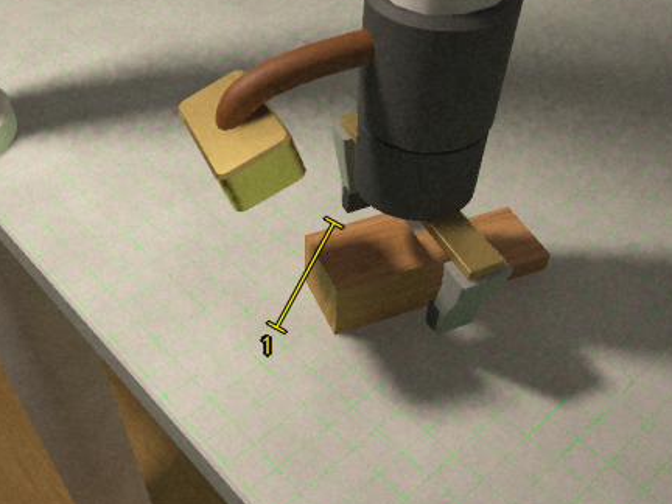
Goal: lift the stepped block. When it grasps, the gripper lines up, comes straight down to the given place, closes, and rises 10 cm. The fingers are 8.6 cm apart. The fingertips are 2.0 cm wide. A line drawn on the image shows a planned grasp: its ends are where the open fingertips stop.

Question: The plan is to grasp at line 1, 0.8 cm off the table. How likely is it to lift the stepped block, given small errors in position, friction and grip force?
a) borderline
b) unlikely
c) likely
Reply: b
